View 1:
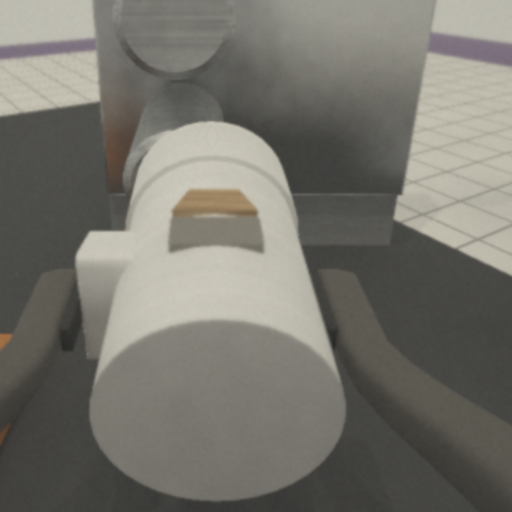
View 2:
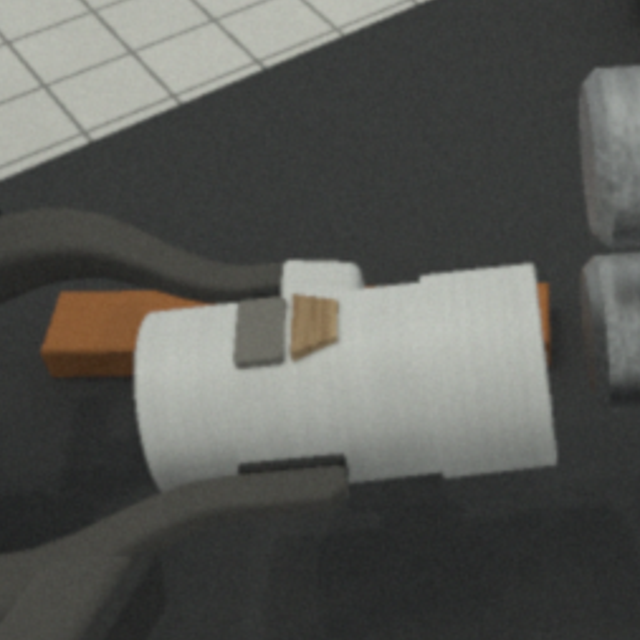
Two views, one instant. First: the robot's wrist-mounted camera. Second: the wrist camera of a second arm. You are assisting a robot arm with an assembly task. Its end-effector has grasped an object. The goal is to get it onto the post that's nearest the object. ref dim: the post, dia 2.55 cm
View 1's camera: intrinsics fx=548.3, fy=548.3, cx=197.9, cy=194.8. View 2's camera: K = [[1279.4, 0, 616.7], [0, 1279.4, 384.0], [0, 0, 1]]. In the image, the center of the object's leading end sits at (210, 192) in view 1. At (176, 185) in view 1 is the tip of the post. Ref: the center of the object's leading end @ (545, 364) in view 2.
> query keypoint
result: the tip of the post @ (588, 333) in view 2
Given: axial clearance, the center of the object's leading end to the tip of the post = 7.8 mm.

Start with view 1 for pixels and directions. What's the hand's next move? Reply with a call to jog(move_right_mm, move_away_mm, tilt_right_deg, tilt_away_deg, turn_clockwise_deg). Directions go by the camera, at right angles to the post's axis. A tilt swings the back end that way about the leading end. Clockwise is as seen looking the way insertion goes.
jog(-7.5, 2.1, 0, -3, 0)
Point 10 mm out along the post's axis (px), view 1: (175, 204)
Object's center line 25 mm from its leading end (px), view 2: (389, 382)
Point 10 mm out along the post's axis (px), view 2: (528, 338)
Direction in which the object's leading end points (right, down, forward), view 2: [0.99, -0.12, 0.06]
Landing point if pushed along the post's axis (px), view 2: (593, 359)
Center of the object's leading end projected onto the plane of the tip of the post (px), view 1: (209, 178)
